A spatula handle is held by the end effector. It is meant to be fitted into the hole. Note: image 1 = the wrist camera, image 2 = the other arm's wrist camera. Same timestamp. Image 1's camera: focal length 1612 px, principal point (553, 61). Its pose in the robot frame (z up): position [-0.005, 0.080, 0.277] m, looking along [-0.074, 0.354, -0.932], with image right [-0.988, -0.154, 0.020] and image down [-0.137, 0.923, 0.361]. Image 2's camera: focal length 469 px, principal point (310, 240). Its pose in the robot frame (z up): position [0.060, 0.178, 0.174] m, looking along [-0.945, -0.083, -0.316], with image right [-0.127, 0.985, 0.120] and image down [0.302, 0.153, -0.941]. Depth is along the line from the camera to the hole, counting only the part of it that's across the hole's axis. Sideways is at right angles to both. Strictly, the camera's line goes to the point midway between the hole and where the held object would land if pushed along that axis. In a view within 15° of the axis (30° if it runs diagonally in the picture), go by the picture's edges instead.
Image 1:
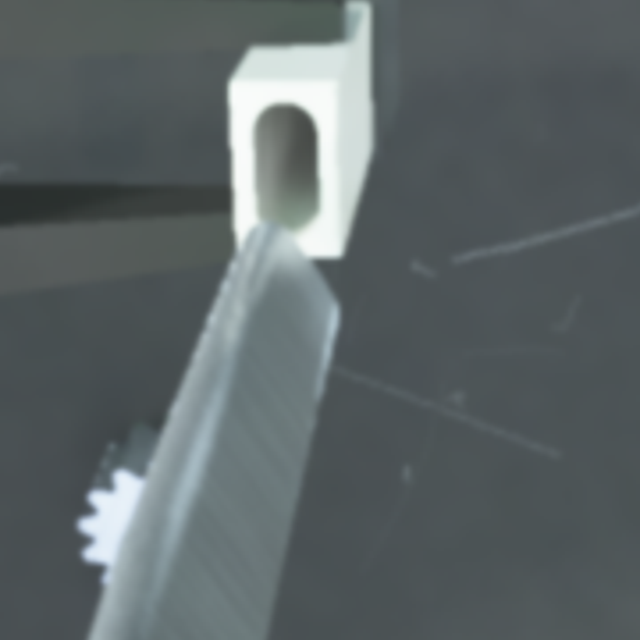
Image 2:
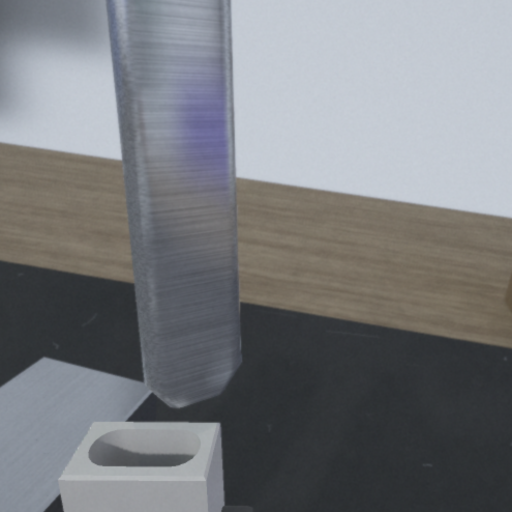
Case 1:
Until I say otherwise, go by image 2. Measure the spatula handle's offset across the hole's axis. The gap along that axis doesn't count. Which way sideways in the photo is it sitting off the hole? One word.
right
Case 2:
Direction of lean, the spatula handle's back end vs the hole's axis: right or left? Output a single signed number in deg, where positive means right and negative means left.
0
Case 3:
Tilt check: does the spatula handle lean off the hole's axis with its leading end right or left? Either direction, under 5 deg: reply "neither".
neither
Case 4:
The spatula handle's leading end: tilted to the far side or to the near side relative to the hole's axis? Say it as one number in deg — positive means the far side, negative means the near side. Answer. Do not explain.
-1
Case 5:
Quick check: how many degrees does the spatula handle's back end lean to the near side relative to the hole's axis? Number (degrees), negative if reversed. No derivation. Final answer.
-1
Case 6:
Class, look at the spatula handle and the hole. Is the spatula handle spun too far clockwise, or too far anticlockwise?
anticlockwise
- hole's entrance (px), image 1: (286, 171)
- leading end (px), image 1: (295, 263)
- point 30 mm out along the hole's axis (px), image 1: (237, 286)
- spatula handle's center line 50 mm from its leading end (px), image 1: (211, 533)
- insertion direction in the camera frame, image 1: [-0.02, -0.27, 0.96]
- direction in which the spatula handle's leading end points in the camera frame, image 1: [-0.04, -0.27, 0.96]
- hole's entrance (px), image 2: (145, 447)
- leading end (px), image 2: (196, 395)
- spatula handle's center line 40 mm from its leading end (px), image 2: (177, 95)
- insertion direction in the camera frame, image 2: [-0.02, 0.95, 0.32]
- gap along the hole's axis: 0.75 cm
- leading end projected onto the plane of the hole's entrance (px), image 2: (199, 438)
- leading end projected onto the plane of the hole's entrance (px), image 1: (304, 235)
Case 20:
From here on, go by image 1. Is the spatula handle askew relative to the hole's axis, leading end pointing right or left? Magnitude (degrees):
left, 1 deg
